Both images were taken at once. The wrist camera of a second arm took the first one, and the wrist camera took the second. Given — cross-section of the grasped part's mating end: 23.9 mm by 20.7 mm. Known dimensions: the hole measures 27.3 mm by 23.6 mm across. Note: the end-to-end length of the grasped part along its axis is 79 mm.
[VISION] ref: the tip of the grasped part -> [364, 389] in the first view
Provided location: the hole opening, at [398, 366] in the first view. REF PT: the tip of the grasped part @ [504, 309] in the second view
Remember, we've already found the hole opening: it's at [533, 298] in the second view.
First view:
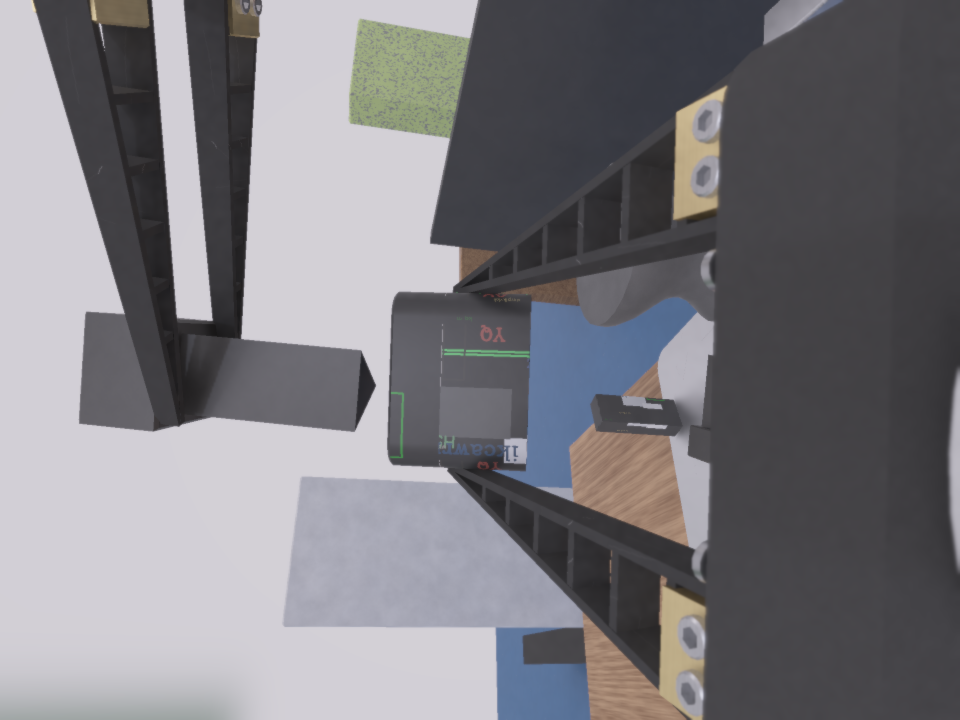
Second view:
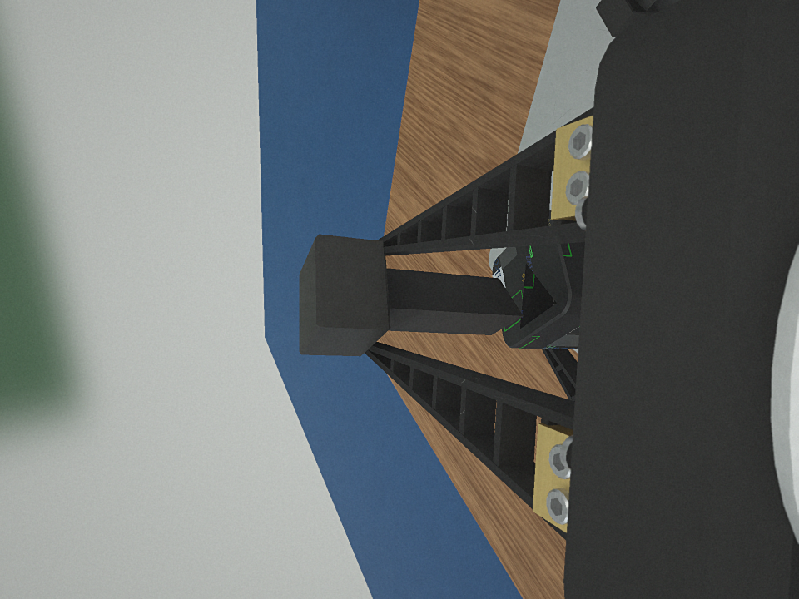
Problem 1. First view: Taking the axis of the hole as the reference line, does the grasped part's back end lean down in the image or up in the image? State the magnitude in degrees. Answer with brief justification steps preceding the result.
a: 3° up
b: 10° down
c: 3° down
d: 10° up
Tip at [364, 389]
50 mm back along its center line: [205, 373]
If it were straight, that would be at [205, 383]
The difference has a component of 9.9 px up in the image
At about 3.26 px/mm, that's 9.9 / 3.26 = 3.0 mm
Its back end leans asin(3.0 / 50) = 3° that way, so its tip points down in the image
Final answer: a
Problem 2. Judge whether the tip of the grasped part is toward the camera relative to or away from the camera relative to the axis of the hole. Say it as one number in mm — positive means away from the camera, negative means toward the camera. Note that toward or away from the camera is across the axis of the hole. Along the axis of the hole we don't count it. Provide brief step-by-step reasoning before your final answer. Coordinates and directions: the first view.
The first view: tip at [364, 389], hole at [398, 366]
The second view: tip at [504, 309], hole at [533, 298]
Let g be the gap along the axis, d the offset away from the first view's camera, and s the offset downward in the first view
s ≈ 7.1 mm
In the first view it looks 10.0 mm out along the axis: 0.98 g - 0.21 d = 10.0
In the second view it looks 5.1 mm across the axis (down is positive): -0.89 d + 0.45 s = 5.1
Solving: g = 9.7 mm, d = -2.1 mm
Final answer: -2.1
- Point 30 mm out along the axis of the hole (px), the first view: [302, 363]
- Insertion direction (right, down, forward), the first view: [1.00, 0.03, -0.08]
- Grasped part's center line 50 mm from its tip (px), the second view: [385, 302]
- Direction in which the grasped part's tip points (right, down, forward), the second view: [0.93, 0.06, 0.35]
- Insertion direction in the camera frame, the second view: [0.95, 0.04, 0.30]
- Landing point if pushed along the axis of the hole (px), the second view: [525, 310]
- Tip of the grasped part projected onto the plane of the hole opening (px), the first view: [396, 390]
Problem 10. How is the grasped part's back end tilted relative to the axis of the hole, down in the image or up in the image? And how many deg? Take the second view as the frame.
Up, 1°
